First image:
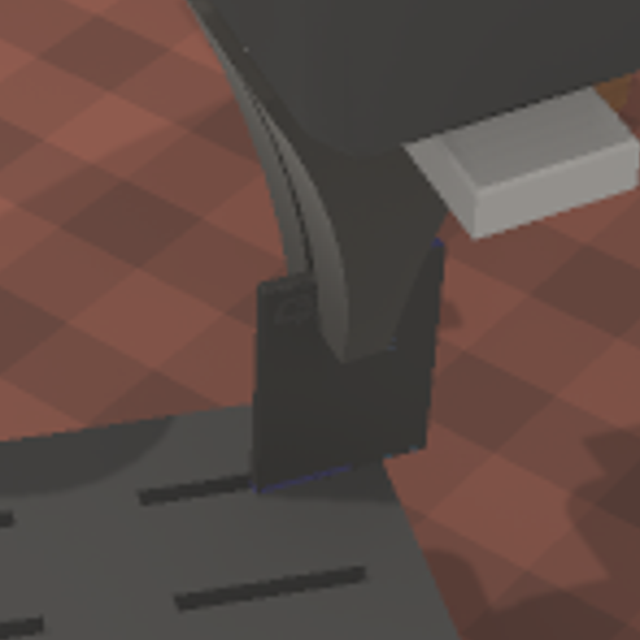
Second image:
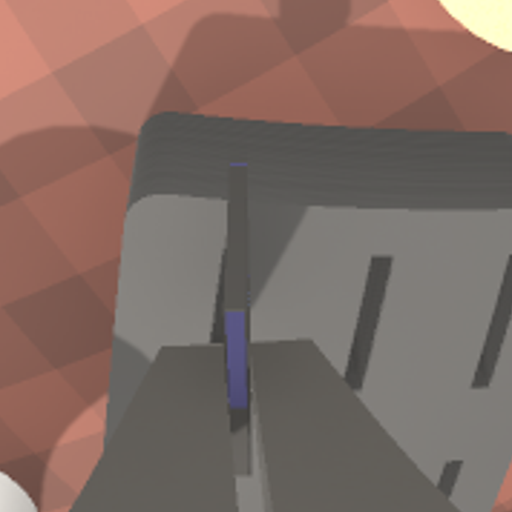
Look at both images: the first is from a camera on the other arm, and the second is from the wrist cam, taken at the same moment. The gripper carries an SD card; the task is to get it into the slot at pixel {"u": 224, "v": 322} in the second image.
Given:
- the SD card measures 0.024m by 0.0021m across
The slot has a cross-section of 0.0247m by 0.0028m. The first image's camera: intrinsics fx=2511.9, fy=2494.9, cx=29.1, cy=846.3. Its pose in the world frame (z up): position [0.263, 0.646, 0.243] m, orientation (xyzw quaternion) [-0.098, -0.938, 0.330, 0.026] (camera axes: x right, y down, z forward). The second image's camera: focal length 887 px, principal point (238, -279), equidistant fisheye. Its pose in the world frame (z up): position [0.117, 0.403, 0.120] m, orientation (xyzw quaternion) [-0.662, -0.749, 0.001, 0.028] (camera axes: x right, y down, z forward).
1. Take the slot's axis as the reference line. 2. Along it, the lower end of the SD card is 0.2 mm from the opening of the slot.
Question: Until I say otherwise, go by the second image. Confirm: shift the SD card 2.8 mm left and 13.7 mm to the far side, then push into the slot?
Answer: No. Swing the SD card's tail end 3 degrees right, pivoting on its leading end. Twist it 8 degrees clockwise, as seen from its tail end. Then make that move, and push it straight in.
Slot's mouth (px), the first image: (233, 483)
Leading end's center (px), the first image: (338, 467)
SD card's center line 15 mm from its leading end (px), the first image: (344, 375)
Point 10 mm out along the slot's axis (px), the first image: (236, 425)
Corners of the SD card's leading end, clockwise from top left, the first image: (250, 485), (418, 440), (425, 449), (256, 495)
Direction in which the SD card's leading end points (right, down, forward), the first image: [0.04, 0.66, 0.75]
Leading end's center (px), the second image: (240, 241)
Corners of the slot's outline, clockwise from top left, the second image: (224, 249), (246, 251), (224, 387), (203, 386)
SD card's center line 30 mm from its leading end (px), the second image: (238, 388)
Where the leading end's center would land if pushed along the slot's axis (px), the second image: (240, 240)
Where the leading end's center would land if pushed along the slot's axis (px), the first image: (338, 469)
